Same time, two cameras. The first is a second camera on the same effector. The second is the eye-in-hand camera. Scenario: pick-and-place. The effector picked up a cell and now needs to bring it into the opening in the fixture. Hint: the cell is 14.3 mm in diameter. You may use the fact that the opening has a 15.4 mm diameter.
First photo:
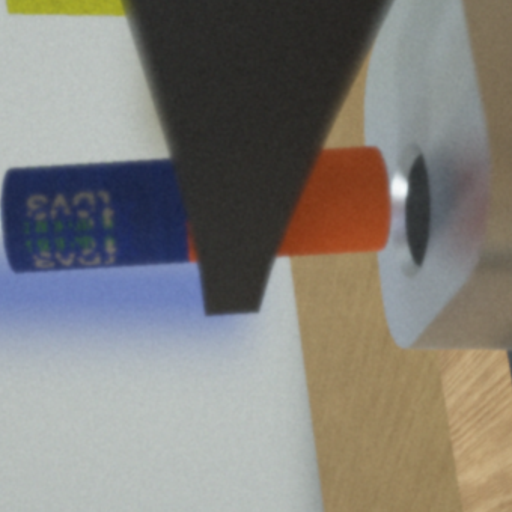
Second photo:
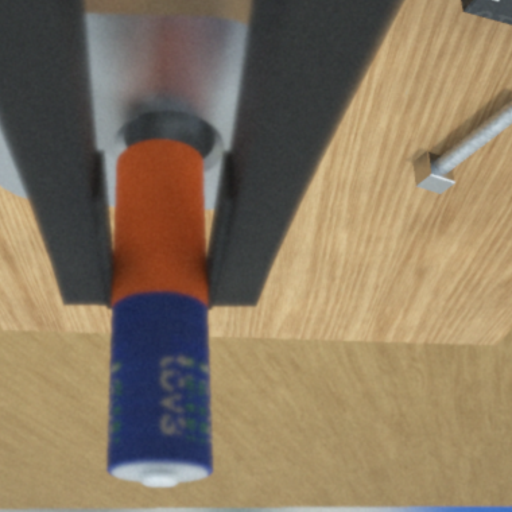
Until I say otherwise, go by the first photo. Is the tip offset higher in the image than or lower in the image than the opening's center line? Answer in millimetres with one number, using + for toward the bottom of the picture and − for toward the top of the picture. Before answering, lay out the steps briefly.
Tip at (379, 198), opening at (409, 210)
Gap along the axis ≈ 4.2 mm
Pushed straight in, it lands at (410, 198)
Its miss has a component of 11.9 px toward the top of the picture
Scale that way ≈ 7.35 px/mm
Offset = 11.9 / 7.35 = 1.6 mm
=> -1.6
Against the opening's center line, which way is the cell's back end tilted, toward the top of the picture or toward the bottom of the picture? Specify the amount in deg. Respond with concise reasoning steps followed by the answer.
Tip at (379, 198)
50 mm back along its center line: (11, 220)
If it were straight, that would be at (9, 193)
The difference has a component of 27.1 px toward the bottom of the picture
At about 7.41 px/mm, that's 27.1 / 7.41 = 3.7 mm
Its back end leans asin(3.7 / 50) = 4° that way, so its tip points toward the top of the picture
=> down, 4 degrees
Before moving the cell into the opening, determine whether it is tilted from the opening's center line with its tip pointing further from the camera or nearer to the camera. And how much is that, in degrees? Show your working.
Tip at (379, 198)
50 mm back along its center line: (11, 220)
If it were straight, that would be at (9, 193)
The difference has a component of 1.0 px further from the camera
At about 1.47 px/mm, that's 1.0 / 1.47 = 0.7 mm
Its back end leans asin(0.7 / 50) = 1° that way, so its tip points nearer to the camera
=> nearer, 1 degree
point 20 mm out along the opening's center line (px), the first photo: (262, 208)
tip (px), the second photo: (159, 163)
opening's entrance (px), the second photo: (168, 147)
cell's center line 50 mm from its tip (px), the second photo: (159, 473)
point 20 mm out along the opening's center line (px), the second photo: (162, 250)
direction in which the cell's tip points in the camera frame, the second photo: [0.02, -0.90, 0.44]
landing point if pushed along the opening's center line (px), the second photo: (161, 143)
